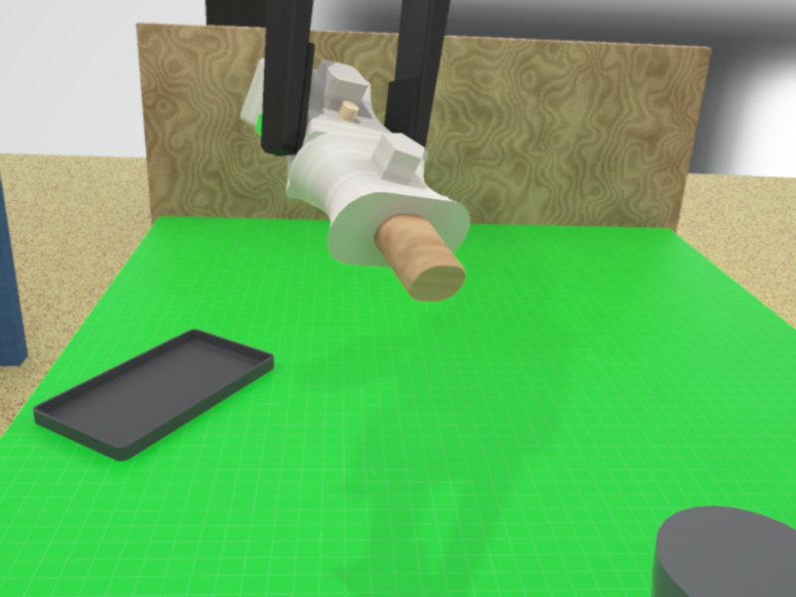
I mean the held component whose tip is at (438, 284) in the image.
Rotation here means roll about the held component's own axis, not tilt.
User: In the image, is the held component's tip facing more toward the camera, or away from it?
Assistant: toward
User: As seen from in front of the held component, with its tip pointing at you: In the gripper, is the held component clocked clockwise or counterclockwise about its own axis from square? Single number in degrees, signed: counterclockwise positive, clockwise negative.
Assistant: 3
